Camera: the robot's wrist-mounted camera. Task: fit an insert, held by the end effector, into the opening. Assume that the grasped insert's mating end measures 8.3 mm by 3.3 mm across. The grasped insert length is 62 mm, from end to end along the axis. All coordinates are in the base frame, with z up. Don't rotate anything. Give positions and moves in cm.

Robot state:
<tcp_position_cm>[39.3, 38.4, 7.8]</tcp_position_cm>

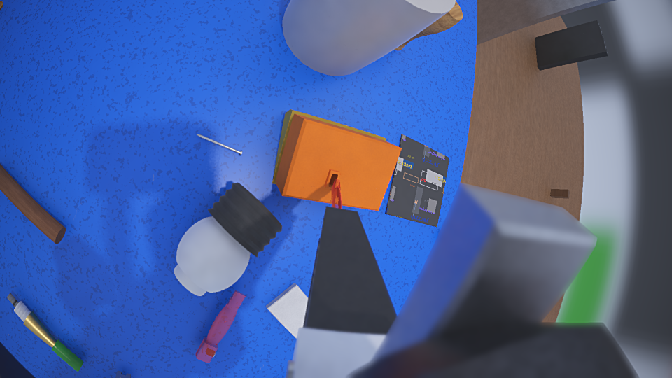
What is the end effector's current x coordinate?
39.3
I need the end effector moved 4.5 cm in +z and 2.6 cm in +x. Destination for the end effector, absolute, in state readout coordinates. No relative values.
[41.9, 38.4, 12.3]
